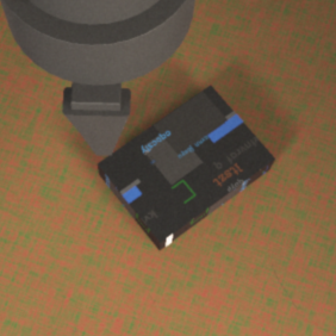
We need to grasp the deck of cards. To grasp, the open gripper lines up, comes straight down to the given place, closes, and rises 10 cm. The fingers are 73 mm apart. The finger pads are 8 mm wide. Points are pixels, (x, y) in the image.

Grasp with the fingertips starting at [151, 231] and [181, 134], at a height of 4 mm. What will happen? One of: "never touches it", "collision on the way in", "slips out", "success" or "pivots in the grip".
collision on the way in
